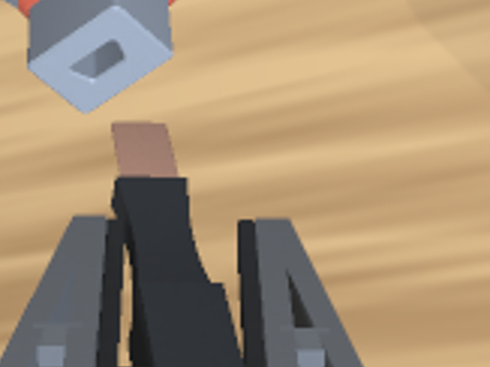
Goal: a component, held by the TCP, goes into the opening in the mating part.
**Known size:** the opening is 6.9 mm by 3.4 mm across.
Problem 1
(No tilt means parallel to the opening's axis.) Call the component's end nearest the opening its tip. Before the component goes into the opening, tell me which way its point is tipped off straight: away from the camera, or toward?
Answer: Away

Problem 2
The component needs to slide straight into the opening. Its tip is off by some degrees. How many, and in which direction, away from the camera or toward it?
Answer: 5 degrees, away from the camera.

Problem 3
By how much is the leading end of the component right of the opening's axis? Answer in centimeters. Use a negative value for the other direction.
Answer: 0.4

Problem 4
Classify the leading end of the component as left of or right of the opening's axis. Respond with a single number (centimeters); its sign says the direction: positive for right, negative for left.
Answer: 0.4

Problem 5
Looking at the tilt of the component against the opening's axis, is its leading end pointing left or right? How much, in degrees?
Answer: Left, 6°

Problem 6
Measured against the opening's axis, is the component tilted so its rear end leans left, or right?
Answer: Right

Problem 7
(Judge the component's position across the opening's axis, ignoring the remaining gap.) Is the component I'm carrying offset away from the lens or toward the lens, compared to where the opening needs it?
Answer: It's offset away from the lens.

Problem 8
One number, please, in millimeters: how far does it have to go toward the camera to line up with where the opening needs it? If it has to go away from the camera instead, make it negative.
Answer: +2 mm

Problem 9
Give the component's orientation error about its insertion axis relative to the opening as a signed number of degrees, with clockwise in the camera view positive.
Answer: 50°

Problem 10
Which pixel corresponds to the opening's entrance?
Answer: [100, 63]

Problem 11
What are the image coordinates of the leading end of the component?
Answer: [136, 132]

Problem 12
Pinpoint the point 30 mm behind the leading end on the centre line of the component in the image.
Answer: [183, 353]

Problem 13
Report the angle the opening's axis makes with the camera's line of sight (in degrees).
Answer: 44°

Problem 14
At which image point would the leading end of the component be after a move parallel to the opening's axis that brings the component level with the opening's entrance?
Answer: [133, 72]
